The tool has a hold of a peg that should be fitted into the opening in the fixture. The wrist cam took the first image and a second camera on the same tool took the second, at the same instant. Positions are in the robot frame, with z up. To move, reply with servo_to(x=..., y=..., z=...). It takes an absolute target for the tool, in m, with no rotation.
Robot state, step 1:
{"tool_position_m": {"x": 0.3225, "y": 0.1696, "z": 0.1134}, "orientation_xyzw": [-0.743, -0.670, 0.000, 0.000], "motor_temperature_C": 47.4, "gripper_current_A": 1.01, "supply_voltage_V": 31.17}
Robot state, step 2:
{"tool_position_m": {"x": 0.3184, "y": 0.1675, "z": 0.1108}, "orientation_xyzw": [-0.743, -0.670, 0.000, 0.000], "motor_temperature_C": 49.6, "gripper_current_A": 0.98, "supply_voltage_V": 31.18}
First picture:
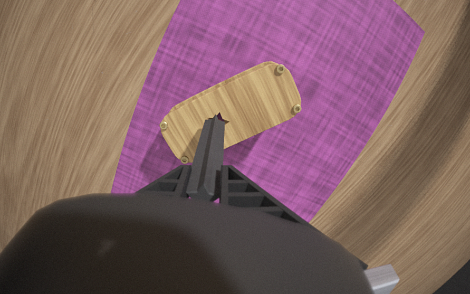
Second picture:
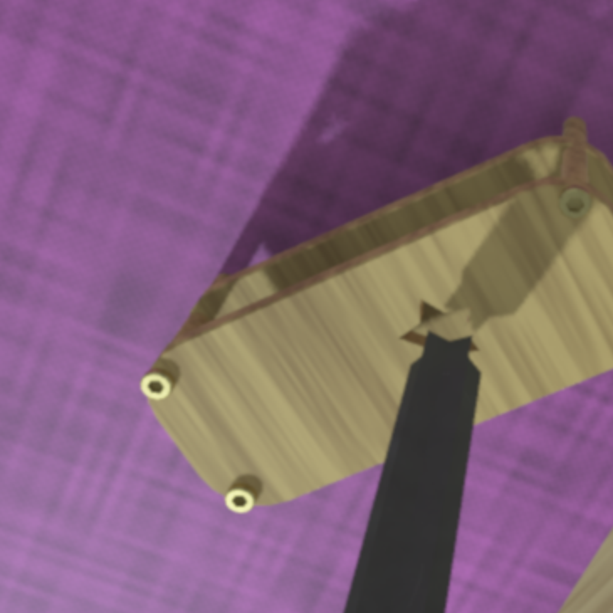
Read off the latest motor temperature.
49.6 C
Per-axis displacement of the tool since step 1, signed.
{"x": -0.0041, "y": -0.0021, "z": -0.0026}
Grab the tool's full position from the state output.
{"x": 0.3184, "y": 0.1675, "z": 0.1108}
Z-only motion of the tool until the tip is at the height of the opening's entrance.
servo_to(x=0.3184, y=0.1675, z=0.1053)
